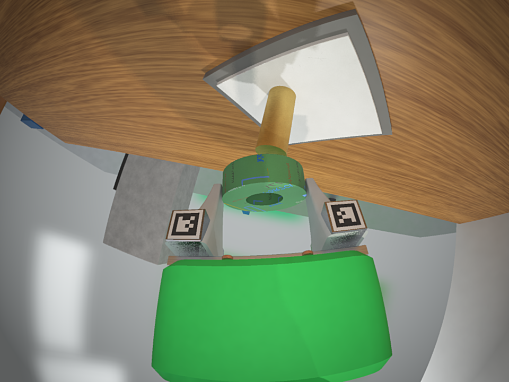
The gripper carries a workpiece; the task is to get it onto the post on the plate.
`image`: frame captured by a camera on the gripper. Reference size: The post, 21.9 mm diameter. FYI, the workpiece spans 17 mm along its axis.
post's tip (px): (270, 152)
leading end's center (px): (263, 174)
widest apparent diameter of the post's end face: 32 px
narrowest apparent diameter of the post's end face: 14 px
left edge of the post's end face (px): (255, 149)
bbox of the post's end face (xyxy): [255, 144, 286, 159]
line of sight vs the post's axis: 64.7°
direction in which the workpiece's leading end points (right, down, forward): [-0.04, -0.93, 0.37]
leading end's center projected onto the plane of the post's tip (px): (268, 151)
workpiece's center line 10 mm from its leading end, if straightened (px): (259, 189)
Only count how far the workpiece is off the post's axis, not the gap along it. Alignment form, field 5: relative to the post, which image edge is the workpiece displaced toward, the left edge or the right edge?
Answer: Left edge
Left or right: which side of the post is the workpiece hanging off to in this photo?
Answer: left
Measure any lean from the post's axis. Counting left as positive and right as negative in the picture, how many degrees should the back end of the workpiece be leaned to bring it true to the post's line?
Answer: 13.9°
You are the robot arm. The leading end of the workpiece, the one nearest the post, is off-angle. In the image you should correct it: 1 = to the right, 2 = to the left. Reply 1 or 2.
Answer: 1
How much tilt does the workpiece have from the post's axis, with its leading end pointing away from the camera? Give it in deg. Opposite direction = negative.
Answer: +7.9
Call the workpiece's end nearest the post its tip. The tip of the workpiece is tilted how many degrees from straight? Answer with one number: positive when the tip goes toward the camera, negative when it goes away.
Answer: -7.9°
